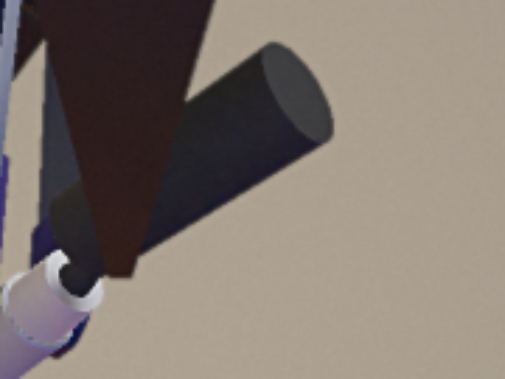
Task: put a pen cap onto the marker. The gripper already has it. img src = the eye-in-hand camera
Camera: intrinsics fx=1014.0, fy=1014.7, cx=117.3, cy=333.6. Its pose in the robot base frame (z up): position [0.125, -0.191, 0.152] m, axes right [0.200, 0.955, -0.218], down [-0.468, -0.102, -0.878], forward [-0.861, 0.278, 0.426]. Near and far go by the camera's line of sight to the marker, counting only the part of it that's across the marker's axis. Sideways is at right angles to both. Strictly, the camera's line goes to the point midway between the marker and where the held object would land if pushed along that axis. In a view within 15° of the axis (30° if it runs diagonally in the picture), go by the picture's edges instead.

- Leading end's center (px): (84, 233)
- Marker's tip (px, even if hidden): (100, 259)
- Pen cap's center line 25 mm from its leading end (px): (179, 171)
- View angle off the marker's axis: 48.6°
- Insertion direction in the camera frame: [-0.59, 0.43, 0.68]
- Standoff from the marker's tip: 4 mm
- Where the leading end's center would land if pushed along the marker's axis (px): (74, 243)

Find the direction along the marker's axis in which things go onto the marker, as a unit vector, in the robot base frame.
[-0.91, -0.42, 0.04]

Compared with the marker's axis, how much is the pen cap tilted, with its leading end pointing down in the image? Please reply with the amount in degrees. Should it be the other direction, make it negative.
-6.1

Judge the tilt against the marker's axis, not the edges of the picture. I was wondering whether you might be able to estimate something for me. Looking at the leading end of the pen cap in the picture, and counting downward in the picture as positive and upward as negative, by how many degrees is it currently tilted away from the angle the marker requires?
-6.1°

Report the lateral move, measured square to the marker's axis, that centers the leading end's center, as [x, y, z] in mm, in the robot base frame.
[-2.5, 5.1, -2.7]

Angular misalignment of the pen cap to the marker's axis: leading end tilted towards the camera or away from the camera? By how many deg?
4.7° towards

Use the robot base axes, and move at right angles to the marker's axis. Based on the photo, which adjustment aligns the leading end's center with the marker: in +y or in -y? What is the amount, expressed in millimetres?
5 mm +y

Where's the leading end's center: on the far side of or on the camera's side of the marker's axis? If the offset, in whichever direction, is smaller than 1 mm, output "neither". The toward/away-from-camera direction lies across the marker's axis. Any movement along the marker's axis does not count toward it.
Camera's side
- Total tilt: 7.7°
